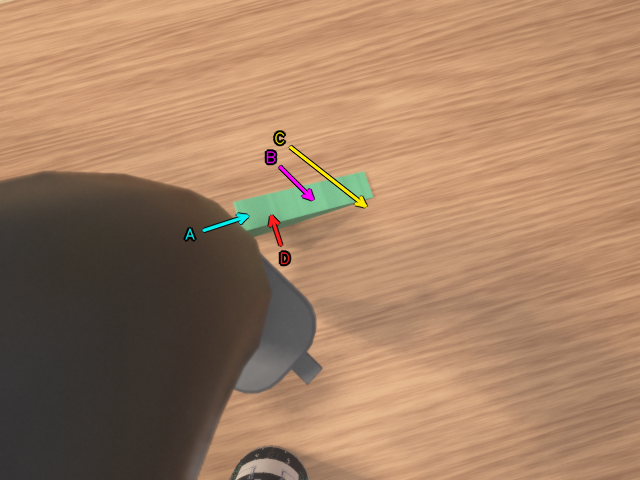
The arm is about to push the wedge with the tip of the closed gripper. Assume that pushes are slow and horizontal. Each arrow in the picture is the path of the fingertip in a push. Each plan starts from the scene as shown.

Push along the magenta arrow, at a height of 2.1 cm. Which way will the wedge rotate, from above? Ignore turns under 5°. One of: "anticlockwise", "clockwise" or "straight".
clockwise

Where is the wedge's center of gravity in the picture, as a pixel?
(288, 207)

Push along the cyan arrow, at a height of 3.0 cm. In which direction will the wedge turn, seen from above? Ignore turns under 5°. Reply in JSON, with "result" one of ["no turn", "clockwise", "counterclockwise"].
{"result": "no turn"}
